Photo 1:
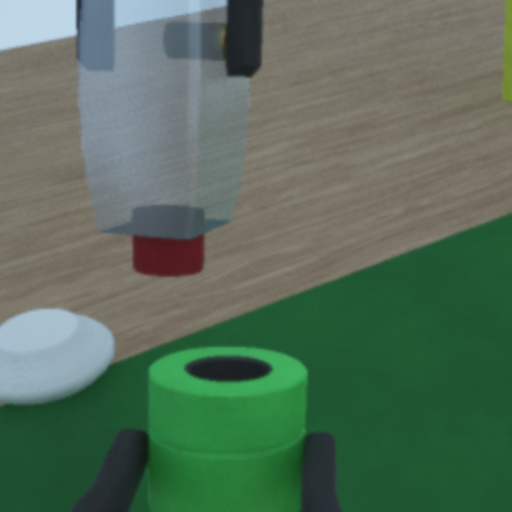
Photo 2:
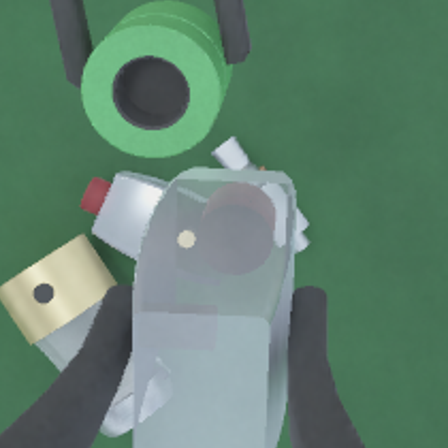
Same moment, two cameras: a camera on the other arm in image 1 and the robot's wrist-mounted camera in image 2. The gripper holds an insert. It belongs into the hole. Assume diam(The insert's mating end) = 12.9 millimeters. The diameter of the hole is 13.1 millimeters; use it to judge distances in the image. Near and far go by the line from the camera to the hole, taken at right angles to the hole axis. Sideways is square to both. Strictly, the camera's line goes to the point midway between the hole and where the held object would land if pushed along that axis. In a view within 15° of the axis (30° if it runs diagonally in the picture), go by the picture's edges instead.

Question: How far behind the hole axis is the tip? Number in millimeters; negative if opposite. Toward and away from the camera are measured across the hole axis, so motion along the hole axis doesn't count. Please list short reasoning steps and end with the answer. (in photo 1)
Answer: Photo 1: tip at (168, 269), hole at (228, 368)
Photo 2: tip at (240, 214), hole at (150, 93)
Let g be the gap along the axis, d the offset away from photo 1's camera, and s the offset to the right in photo 1
s ≈ -10.4 mm
In photo 1 it looks 17.8 mm out along the axis: 0.95 g + 0.3 d + 0.01 s = 17.8
In photo 2 it looks 24.3 mm across the axis (right is positive): 0.75 d - 0.66 s = 24.3
Solving: g = 11.5 mm, d = 23.2 mm
Answer: +23.2
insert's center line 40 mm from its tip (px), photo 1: (169, 44)
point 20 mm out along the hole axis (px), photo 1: (231, 246)
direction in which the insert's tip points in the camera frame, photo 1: [-0.04, 0.98, 0.19]
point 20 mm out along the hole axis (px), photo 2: (130, 127)
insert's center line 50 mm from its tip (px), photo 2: (207, 362)
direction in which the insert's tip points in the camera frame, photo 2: [-0.02, -0.30, 0.96]
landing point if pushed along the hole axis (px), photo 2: (245, 190)
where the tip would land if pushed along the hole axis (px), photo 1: (168, 330)

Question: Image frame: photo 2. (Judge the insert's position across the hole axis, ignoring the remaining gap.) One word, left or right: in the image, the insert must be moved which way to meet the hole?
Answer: left

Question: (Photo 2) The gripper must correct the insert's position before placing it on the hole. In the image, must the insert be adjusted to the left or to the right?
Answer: To the left

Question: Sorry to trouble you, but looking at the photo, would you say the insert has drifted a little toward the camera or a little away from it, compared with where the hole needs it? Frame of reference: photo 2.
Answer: away

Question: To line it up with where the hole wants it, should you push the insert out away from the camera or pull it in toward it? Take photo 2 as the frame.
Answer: Pull in
